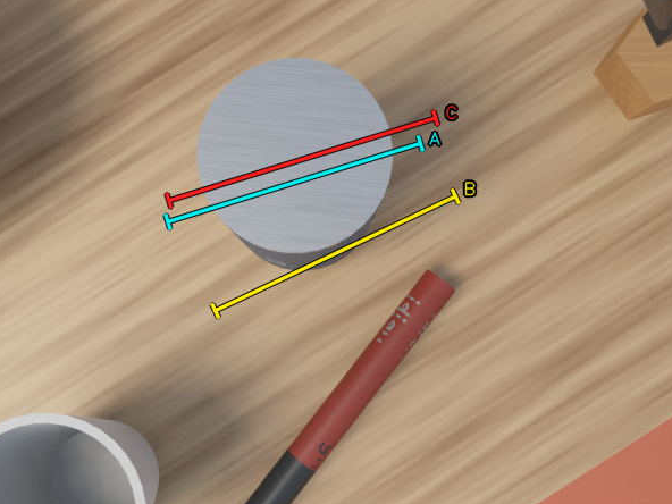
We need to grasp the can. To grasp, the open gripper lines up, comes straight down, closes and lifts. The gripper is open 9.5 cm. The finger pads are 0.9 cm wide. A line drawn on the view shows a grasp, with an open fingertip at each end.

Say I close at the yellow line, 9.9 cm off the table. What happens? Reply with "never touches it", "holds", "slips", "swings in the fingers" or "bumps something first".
slips
